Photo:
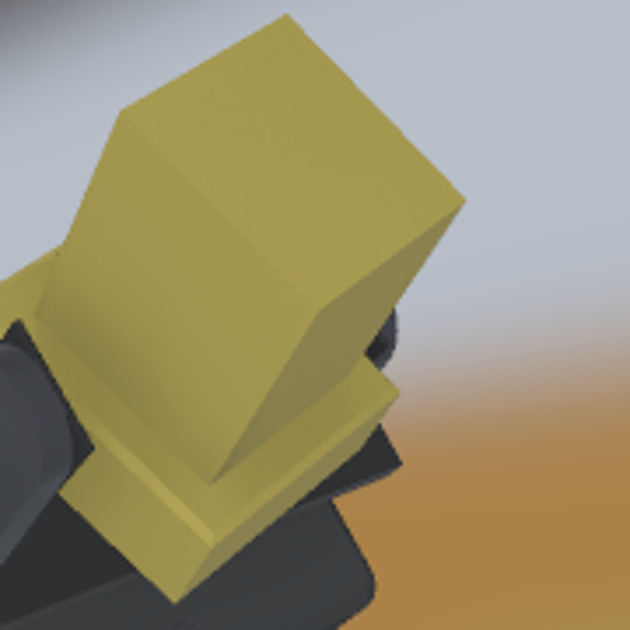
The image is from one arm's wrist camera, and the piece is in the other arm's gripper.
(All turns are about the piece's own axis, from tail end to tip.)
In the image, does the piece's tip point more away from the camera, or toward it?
Toward
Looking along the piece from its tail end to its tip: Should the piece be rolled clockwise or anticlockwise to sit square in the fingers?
Anticlockwise
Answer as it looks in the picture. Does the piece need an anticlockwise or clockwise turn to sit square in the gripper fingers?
Clockwise
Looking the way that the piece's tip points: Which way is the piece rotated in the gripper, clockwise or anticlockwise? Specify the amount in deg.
14.8° clockwise
